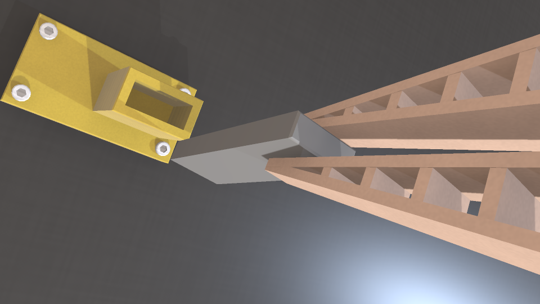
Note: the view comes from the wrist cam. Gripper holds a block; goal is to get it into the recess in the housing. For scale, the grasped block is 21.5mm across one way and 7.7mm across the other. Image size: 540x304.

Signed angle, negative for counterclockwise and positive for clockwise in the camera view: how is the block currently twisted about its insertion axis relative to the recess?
7°

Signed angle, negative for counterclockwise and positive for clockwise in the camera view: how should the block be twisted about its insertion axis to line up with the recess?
-7°

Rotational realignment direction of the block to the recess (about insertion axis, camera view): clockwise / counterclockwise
counterclockwise

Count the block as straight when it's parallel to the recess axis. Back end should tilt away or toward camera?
toward

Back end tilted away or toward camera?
away

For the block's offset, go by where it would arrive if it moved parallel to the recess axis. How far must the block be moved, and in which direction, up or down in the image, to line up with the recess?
20.4 mm up

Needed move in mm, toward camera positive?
14.7 mm

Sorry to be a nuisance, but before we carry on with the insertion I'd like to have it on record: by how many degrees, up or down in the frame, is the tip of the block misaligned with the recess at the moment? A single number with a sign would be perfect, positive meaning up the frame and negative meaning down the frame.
-9°

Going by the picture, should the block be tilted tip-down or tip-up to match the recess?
tip-up
